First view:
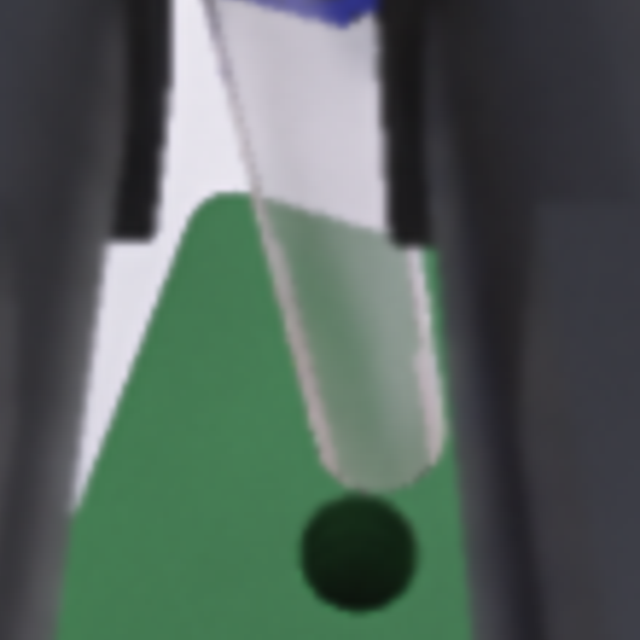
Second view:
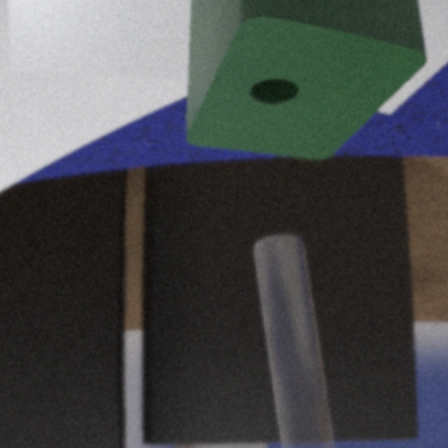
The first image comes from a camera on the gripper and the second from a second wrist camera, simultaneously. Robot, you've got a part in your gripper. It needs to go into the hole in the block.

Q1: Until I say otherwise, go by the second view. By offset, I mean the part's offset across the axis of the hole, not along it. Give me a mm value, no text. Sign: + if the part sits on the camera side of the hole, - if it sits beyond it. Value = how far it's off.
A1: 3.8
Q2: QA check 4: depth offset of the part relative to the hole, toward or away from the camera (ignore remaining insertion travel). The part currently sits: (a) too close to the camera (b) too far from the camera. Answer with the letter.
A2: a
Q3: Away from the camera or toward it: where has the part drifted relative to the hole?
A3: Toward it
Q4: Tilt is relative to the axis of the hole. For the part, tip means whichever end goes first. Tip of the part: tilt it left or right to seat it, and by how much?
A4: Right by 7°
